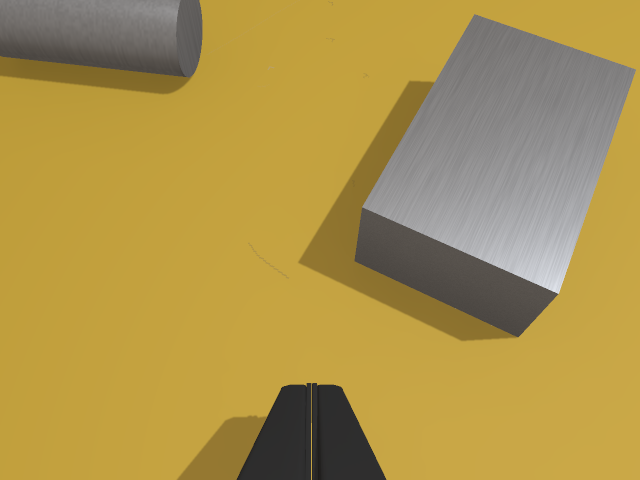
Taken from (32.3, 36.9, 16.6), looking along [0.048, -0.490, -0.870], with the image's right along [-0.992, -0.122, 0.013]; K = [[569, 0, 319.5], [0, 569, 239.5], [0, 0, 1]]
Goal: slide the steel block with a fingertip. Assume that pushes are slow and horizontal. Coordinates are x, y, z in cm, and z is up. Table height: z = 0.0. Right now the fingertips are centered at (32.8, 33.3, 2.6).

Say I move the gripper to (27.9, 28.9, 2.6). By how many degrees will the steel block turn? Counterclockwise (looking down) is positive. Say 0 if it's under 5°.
9

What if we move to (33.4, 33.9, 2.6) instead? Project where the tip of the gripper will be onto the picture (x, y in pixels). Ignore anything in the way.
(284, 414)

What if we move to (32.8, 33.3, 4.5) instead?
(311, 372)

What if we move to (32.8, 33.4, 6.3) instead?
(311, 349)
